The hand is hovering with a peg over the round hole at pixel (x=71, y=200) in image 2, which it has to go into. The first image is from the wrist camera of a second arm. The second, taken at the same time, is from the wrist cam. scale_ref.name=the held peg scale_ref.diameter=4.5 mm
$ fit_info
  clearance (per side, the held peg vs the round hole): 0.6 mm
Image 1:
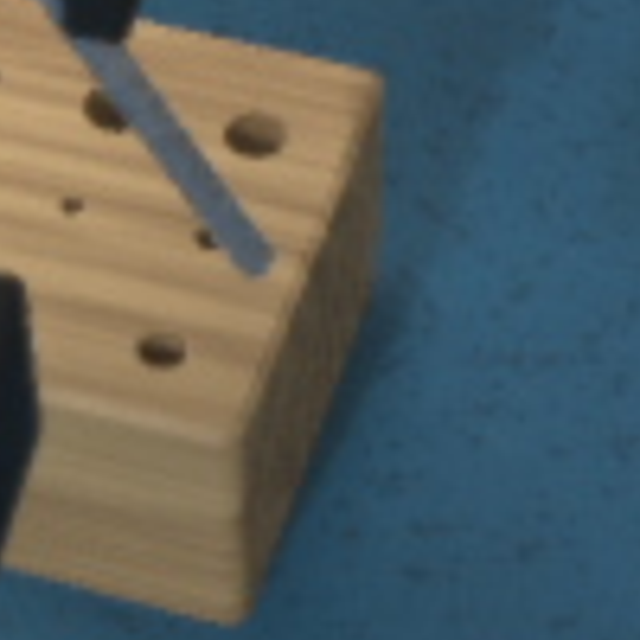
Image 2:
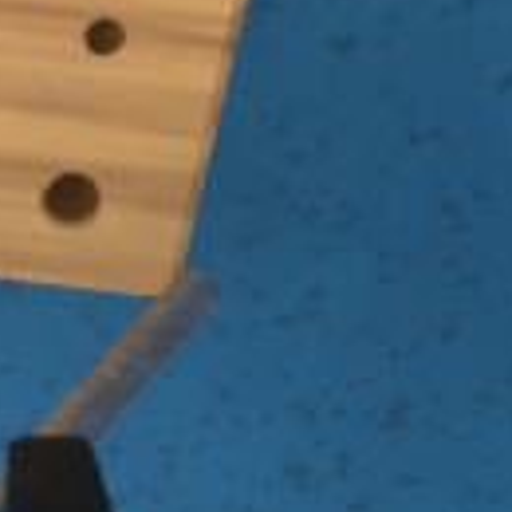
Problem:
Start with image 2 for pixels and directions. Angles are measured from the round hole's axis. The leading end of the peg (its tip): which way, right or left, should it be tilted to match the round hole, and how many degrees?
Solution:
Left, 27°
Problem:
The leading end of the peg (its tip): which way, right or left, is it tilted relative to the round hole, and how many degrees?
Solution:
Right, 27°
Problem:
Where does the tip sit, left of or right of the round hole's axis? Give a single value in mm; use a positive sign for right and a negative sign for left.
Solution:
11.4
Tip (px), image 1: (258, 266)
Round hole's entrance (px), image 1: (162, 347)
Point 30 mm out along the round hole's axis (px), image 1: (151, 170)
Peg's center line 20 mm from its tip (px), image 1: (170, 146)
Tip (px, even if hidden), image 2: (199, 288)
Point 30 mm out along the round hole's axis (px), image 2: (78, 357)
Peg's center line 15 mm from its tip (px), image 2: (130, 364)
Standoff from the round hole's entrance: 16.9 mm
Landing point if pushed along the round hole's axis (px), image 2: (187, 203)
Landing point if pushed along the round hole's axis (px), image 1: (260, 361)
